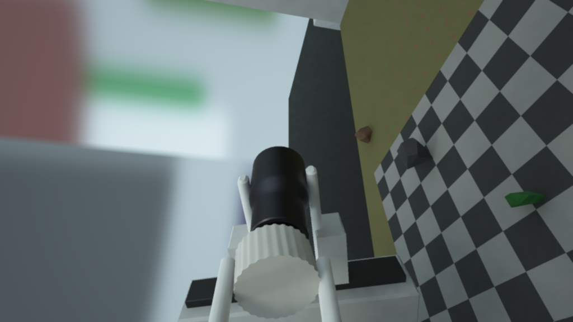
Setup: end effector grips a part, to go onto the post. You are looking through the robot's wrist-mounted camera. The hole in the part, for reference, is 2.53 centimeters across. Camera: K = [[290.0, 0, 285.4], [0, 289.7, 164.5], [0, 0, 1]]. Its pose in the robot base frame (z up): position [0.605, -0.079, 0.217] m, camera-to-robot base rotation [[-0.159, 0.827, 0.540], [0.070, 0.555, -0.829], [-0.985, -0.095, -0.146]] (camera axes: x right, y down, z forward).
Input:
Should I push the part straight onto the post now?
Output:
Not yet. Swing the part's back end 6 degrees to the left and 8 degrees away from the viewer, pivoting on its leading end. Shift the part 2.2 mm to the right. Then guide it straight on.
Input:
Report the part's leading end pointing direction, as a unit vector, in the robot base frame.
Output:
[0.15, -0.99, 0.03]
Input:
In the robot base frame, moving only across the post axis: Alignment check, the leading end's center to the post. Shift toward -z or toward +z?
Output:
-z
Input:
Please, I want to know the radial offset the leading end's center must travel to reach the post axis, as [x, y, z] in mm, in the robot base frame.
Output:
[-0.2, 0.1, -2.1]
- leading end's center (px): [273, 255]
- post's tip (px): [279, 239]
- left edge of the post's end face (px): [250, 239]
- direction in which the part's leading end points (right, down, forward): [-0.12, -0.42, 0.90]
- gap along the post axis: 8.0 mm
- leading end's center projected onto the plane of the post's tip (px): [274, 239]
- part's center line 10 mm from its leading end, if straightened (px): [273, 277]
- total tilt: 10 degrees
